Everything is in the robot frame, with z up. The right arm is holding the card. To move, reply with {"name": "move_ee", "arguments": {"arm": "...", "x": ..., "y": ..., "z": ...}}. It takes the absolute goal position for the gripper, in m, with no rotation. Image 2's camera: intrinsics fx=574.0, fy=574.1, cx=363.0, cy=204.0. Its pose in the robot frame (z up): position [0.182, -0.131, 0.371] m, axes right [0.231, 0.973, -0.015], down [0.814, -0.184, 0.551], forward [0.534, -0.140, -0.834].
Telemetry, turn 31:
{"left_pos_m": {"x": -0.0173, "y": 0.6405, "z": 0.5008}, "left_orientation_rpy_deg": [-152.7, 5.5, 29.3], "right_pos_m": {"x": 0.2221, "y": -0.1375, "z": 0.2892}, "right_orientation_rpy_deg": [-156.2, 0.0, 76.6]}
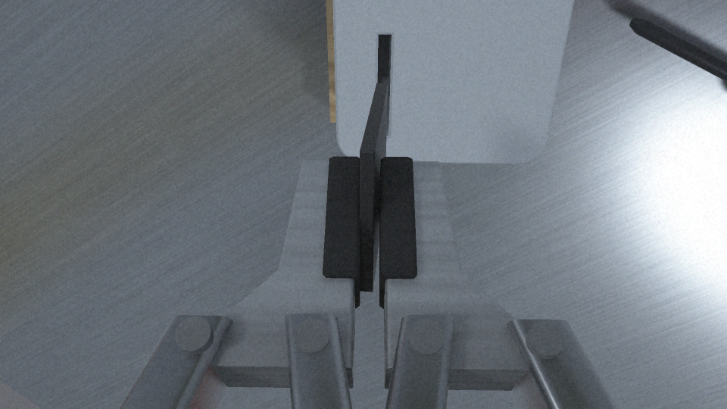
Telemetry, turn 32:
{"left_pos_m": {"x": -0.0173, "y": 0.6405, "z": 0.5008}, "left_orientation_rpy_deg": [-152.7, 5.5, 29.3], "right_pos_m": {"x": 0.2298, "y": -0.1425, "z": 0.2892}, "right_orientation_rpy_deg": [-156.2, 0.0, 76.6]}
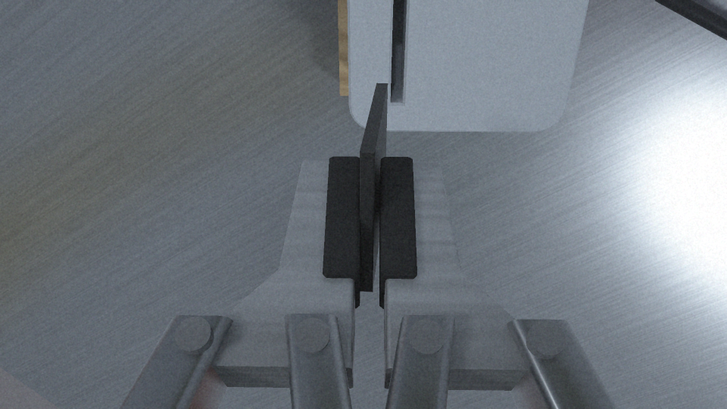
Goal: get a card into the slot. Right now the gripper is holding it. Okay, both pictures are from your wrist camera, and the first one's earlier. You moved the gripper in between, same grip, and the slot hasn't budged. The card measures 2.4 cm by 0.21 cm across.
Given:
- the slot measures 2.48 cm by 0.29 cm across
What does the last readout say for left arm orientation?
[-152.7, 5.5, 29.3]
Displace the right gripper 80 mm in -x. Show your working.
Now at {"x": 0.2298, "y": -0.1425, "z": 0.2892}
Move by {"x": -0.0800, "y": 0.0000, "z": 0.0000}
x: 0.2298 - 0.0800 = 0.1498
y: -0.1425 + 0.0000 = -0.1425
z: 0.2892 + 0.0000 = 0.2892
Answer: {"name": "move_ee", "arguments": {"arm": "right", "x": 0.1498, "y": -0.1425, "z": 0.2892}}
